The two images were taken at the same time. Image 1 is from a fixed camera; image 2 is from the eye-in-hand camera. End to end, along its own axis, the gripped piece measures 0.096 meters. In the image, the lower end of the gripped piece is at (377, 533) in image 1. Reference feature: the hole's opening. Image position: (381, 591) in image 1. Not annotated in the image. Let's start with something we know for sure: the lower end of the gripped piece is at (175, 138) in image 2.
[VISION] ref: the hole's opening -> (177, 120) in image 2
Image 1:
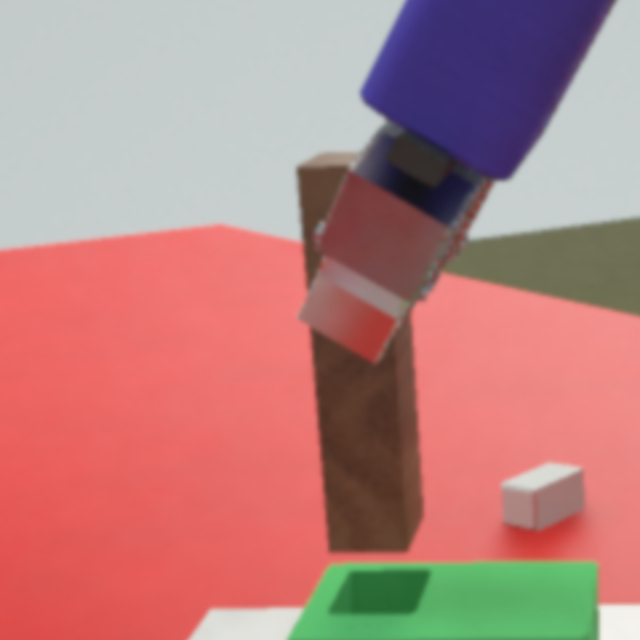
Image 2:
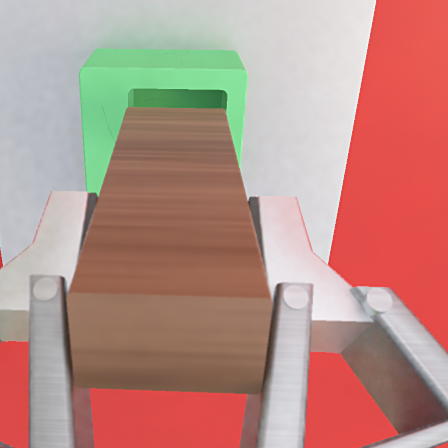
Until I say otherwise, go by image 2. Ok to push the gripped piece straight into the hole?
Yes. It's lined up and straight, so guide it straight in.
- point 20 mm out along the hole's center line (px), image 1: (375, 520)
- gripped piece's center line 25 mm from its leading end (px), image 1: (371, 441)
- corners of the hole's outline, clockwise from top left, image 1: (349, 570), (432, 569), (415, 614), (325, 615)
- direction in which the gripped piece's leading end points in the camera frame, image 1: [0.04, 0.93, 0.35]
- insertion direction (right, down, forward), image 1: [0.04, 0.94, 0.35]
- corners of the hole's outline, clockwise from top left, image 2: (127, 88), (227, 89), (223, 152), (129, 150)
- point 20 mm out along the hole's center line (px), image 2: (176, 141)
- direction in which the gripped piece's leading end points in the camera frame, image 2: [0.04, -0.45, 0.89]
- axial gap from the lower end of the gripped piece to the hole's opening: 16.4 mm
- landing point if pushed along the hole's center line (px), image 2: (175, 121)
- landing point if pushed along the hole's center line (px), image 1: (382, 592)
